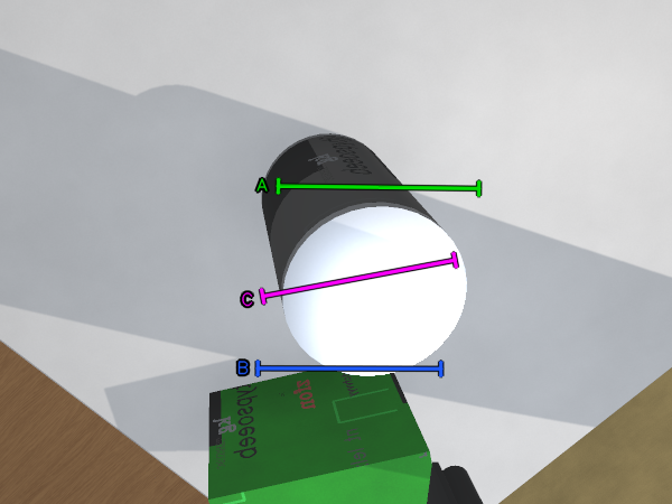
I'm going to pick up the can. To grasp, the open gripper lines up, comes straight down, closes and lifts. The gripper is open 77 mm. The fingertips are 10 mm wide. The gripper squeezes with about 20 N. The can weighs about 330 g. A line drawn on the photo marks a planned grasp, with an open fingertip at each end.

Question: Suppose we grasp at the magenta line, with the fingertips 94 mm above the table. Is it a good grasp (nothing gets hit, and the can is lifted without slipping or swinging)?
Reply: Yes
